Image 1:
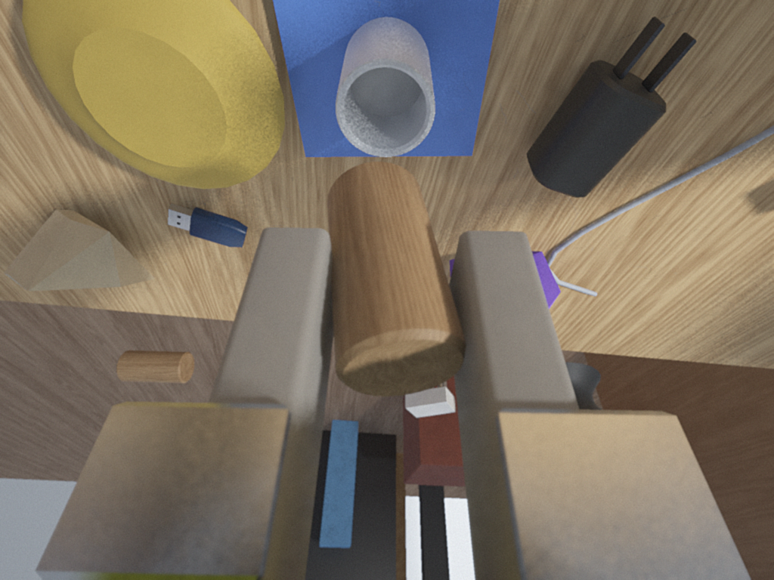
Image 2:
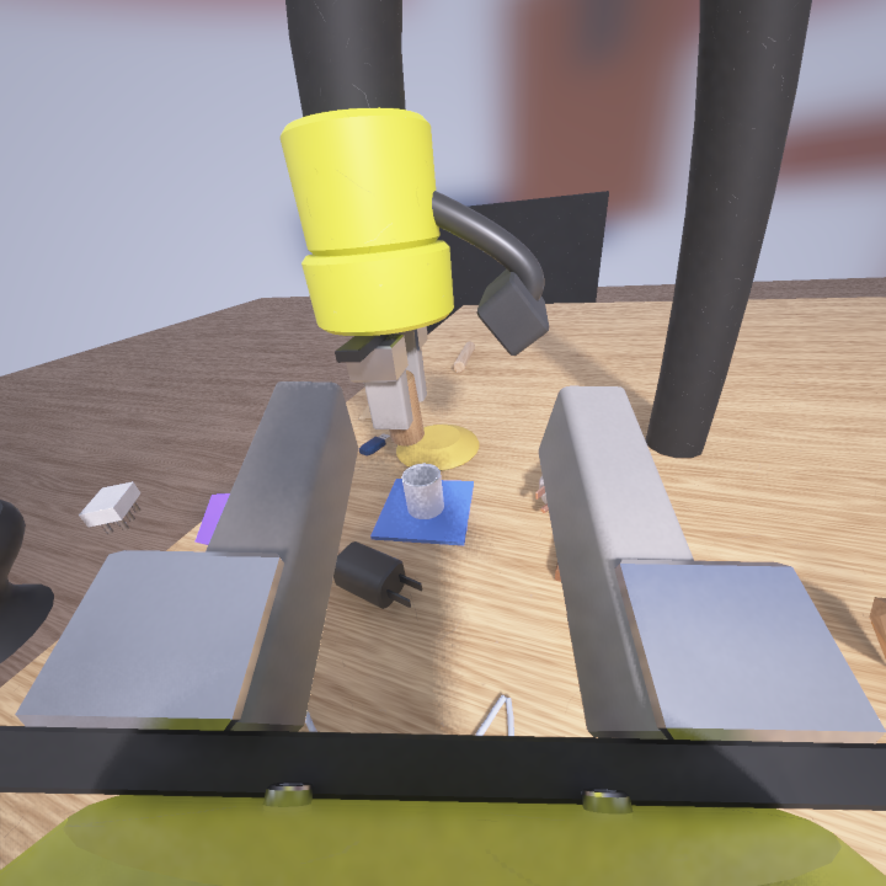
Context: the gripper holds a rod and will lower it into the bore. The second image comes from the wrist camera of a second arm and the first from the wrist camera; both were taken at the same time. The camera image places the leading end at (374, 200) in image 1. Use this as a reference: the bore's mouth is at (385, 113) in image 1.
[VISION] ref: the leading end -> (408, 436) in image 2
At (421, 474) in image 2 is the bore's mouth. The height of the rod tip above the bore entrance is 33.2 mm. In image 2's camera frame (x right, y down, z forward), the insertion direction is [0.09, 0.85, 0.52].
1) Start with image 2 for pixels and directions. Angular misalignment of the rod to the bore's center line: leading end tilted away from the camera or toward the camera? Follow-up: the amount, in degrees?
Away, 7.9°
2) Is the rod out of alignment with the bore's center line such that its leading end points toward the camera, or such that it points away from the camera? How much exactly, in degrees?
Away, 7.9°
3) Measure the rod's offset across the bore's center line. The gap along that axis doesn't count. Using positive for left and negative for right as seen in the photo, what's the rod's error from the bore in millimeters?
+5 mm
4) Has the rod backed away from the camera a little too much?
Yes
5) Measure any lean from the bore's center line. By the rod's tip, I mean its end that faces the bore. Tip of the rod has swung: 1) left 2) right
2
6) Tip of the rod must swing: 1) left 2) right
1
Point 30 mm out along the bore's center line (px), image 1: (383, 172)
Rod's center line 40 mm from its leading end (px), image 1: (396, 327)
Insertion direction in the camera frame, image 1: [0.02, -0.79, 0.62]
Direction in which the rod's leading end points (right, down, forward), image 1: [-0.13, -0.78, 0.61]
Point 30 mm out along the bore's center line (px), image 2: (416, 441)
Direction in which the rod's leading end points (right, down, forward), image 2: [0.11, 0.76, 0.64]
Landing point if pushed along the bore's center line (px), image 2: (413, 472)
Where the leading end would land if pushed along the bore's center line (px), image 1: (378, 133)
